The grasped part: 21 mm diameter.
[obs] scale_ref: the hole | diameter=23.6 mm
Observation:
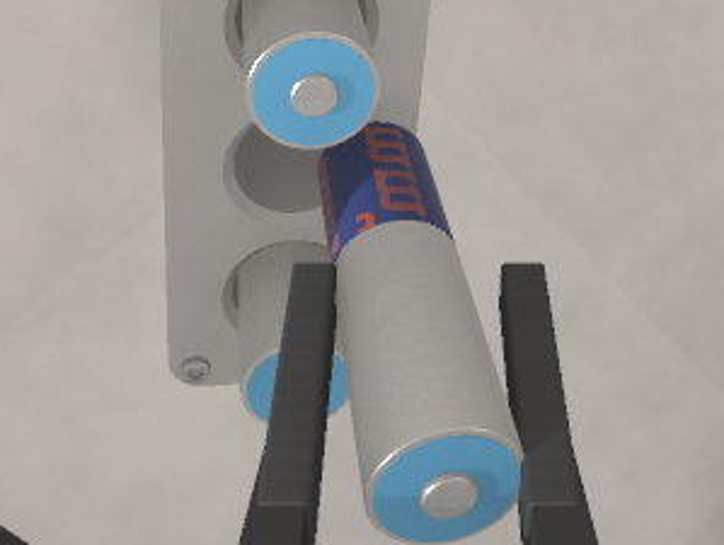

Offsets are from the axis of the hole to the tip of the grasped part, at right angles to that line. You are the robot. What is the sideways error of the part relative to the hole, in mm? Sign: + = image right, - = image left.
+14.2 mm
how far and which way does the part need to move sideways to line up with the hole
14.2 mm left
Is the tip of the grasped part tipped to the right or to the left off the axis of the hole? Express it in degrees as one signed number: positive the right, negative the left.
0.3
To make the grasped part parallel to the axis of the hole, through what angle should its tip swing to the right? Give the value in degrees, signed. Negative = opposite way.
-0.3
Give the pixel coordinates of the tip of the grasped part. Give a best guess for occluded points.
(372, 167)
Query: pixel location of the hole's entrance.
(296, 169)
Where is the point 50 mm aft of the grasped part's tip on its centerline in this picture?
(419, 368)
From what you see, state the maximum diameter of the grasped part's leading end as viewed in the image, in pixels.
110 px
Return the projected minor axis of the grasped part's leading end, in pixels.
90 px
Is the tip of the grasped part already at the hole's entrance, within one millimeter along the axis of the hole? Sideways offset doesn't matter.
no
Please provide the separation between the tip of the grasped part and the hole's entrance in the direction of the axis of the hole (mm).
2.6 mm
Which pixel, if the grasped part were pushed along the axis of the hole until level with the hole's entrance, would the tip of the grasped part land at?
(370, 159)
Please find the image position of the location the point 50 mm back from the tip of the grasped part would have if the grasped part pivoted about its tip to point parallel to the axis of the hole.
(420, 367)
